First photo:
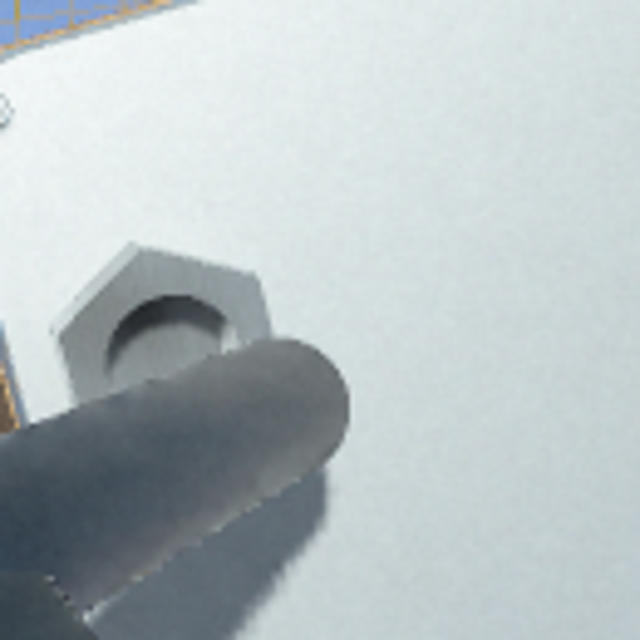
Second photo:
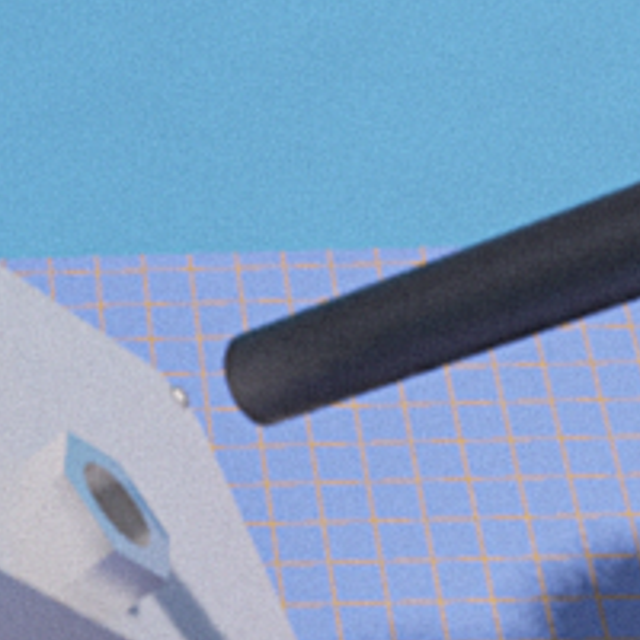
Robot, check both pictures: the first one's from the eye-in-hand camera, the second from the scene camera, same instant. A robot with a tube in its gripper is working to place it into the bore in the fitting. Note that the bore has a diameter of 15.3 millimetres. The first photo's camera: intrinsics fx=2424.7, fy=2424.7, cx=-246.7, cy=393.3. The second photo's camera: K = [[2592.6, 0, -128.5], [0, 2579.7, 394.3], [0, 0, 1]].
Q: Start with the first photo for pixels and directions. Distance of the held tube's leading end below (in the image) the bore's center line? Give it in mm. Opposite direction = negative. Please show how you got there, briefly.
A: Tip at [278, 407], bore at [173, 362]
Gap along the axis ≈ 26.6 mm
Pushed straight in, it lands at [227, 370]
Its miss has a component of 8.2 px down in the image
Scale that way ≈ 8.8 px/mm
Offset = 8.2 / 8.8 = 0.9 mm
So: +0.9

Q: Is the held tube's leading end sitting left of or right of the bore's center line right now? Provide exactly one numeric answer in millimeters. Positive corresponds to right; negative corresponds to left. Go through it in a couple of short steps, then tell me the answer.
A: Tip at [278, 407], bore at [173, 362]
Gap along the axis ≈ 26.6 mm
Pushed straight in, it lands at [227, 370]
Its miss has a component of 54.0 px right
Scale that way ≈ 8.88 px/mm
Offset = 54.0 / 8.88 = 6.1 mm
So: +6.1

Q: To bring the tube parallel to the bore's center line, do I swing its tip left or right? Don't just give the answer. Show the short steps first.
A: Tip at [278, 407]
50 mm back along its center line: [136, 477]
If it were straight, that would be at [413, 505]
The difference has a component of 263.8 px left
At about 12.14 px/mm, that's 263.8 / 12.14 = 21.7 mm
Its rear end leans asin(21.7 / 50) = 26° that way, so its tip points right
So: left

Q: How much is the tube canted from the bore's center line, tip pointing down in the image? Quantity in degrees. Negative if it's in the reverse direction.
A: +2
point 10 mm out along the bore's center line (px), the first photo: [189, 375]
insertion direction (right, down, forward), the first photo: [0.00, -0.15, 0.99]
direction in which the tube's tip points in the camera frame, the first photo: [0.43, -0.11, 0.90]
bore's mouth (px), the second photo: [117, 504]
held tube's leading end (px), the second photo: [256, 379]
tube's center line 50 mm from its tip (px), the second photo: [547, 274]
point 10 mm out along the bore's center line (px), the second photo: [170, 466]
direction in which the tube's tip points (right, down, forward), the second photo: [-0.66, 0.27, 0.70]
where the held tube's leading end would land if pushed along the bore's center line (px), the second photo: [116, 482]

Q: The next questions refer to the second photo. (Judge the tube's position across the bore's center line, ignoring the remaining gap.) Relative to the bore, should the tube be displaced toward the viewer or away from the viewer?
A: Toward the viewer

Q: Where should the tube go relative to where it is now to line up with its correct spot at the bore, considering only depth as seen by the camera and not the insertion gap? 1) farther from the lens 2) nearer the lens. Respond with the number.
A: 2
